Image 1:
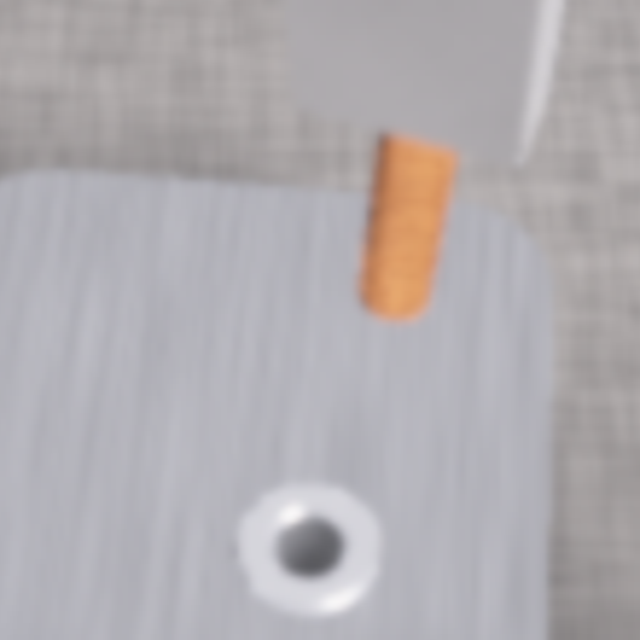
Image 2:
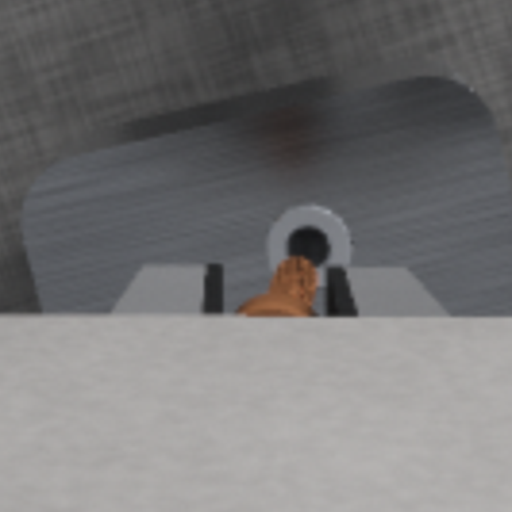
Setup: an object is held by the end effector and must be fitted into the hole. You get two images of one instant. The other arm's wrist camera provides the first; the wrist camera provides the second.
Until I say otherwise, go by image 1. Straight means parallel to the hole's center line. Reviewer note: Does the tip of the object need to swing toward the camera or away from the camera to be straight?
The tip needs to swing 3.9° away from the camera.
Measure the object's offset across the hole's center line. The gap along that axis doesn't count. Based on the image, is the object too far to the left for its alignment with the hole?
No
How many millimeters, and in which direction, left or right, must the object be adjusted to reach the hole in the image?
5.6 mm, left
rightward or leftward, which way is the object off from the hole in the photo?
rightward
